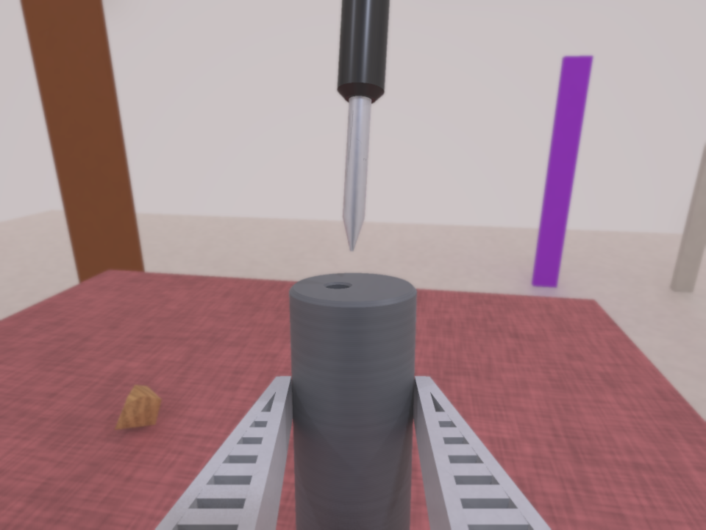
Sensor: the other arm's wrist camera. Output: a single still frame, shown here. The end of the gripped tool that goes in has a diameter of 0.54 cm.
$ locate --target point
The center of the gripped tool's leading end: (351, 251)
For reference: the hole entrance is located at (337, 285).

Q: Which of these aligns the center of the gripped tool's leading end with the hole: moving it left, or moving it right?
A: Left
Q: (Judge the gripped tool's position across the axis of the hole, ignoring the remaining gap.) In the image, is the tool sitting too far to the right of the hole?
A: Yes
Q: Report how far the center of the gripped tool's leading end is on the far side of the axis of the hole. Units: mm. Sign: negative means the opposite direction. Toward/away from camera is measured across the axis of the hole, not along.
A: 1
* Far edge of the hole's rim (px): (338, 282)
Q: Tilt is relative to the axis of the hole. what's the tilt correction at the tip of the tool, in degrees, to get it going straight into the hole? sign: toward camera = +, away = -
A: -9°
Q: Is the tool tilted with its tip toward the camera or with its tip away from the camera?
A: It's tilted 9° with its tip toward the camera.
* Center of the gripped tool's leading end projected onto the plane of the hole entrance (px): (351, 284)
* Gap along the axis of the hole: 8 mm
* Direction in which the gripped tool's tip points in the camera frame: [-0.06, 1.00, 0.04]
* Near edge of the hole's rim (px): (337, 288)
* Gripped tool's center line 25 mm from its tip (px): (357, 146)
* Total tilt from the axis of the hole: 10°
